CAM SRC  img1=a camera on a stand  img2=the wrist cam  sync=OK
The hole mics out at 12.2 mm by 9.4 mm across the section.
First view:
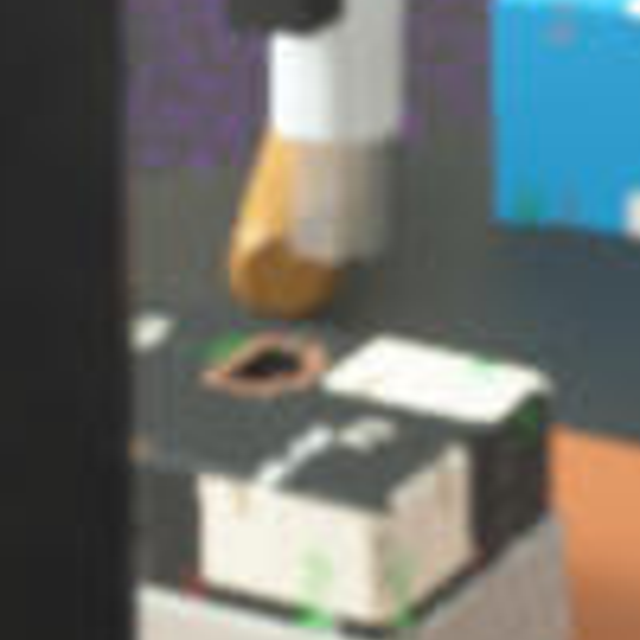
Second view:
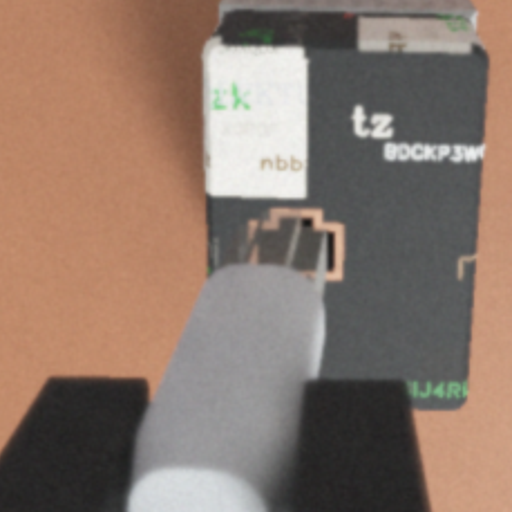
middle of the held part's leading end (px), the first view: (336, 246)
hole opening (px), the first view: (265, 365)
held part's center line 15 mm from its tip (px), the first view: (338, 128)
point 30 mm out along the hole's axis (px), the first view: (257, 139)
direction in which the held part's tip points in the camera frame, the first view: [-0.01, 0.97, 0.23]
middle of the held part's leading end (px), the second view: (282, 248)
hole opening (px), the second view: (296, 250)
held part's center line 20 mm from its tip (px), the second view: (253, 343)
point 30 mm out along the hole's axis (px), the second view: (278, 381)
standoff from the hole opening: 17.8 mm
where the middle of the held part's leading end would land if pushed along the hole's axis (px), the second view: (292, 187)
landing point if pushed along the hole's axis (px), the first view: (340, 380)
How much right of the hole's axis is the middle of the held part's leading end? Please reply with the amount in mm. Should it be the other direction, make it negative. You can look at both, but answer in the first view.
+9.3
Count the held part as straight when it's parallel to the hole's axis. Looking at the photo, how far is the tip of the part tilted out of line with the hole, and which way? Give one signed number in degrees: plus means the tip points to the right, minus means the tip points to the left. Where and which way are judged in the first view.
-2°
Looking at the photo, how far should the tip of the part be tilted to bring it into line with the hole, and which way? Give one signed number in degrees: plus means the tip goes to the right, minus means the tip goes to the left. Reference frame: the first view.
2°
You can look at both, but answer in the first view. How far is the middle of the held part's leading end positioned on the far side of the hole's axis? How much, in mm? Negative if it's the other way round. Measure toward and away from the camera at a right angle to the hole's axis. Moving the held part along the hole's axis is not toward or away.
-5.2
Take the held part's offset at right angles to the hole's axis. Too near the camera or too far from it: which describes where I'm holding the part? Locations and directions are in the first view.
Too near the camera.
